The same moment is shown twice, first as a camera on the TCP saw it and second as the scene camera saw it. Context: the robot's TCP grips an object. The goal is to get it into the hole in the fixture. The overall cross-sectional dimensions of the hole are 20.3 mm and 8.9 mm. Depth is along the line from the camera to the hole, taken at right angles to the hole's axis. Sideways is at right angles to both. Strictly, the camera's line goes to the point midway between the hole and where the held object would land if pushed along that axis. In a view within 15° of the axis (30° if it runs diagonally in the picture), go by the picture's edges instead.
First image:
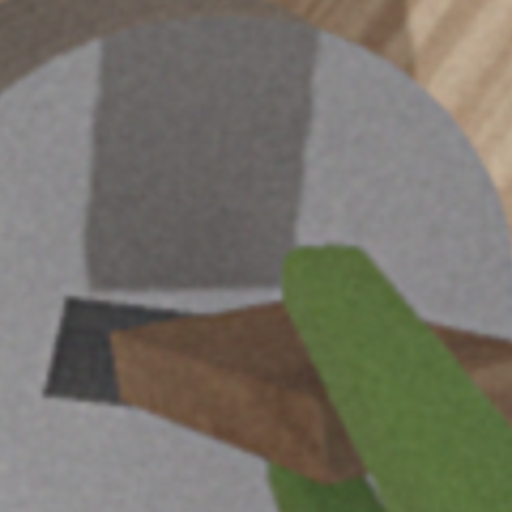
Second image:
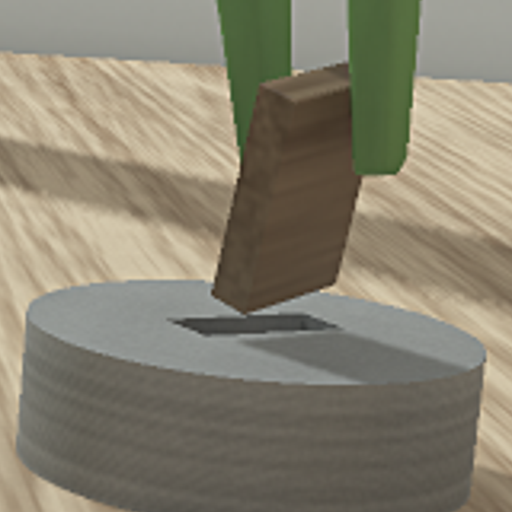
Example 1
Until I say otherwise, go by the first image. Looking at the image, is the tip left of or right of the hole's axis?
right
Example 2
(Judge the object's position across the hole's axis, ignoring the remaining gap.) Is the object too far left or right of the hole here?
right
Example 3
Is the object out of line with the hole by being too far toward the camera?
Yes
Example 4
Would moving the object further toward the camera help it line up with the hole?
No
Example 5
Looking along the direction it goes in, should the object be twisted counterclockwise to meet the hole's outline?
No.
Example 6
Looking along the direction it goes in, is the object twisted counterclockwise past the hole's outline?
Yes.
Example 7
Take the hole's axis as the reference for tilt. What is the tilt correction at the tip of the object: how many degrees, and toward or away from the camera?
7° toward the camera
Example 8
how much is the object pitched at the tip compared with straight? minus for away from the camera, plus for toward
-7°
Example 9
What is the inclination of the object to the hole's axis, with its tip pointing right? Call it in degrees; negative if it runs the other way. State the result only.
-15
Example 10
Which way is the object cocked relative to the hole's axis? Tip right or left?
left
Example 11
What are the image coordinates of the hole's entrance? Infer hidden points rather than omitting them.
[172, 361]
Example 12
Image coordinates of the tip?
[213, 347]
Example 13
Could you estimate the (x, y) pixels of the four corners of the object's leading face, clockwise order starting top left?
[108, 331], [305, 293], [316, 362], [120, 401]
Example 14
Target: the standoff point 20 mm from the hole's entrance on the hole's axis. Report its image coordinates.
[287, 484]
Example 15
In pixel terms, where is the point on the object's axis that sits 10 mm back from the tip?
[284, 368]
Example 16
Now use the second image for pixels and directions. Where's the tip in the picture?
[273, 291]
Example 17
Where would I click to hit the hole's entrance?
[255, 324]
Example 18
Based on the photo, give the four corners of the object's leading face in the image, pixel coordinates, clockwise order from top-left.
[210, 296], [301, 267], [335, 286], [244, 316]
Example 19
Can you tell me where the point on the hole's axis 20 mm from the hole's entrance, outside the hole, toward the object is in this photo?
[271, 161]
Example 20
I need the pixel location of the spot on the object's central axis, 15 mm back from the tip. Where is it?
[300, 179]
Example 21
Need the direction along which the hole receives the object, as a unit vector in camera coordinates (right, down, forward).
[-0.07, 0.98, 0.20]
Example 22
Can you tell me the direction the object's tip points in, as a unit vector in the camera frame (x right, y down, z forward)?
[-0.16, 0.88, 0.45]
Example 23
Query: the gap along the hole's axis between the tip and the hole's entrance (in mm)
4.9
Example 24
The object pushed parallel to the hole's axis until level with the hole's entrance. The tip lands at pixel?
[269, 331]
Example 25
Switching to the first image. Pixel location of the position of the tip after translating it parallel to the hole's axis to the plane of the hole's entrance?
[188, 321]
